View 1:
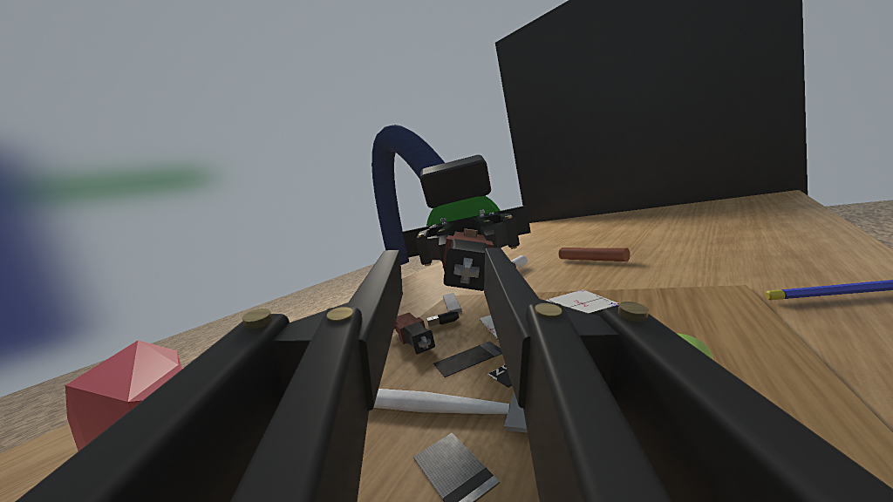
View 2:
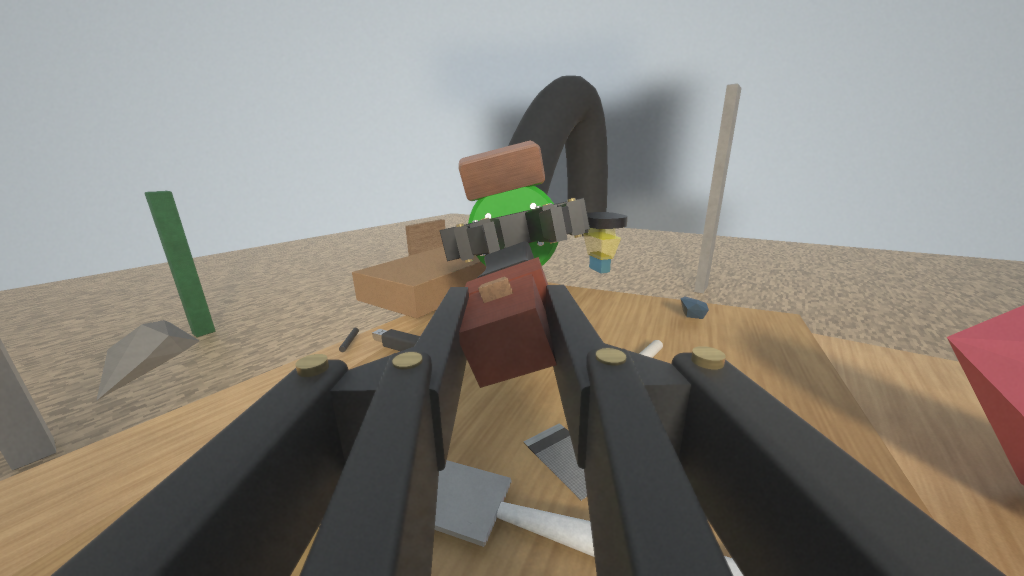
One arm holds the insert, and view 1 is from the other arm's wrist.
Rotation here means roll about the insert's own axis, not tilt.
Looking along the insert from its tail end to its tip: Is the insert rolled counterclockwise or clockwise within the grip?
counterclockwise
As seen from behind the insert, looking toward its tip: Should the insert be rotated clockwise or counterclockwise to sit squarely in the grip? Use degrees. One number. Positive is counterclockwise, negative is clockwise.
-19
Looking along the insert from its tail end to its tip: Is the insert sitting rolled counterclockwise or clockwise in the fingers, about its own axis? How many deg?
19° counterclockwise
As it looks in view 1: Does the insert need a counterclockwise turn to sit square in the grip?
yes
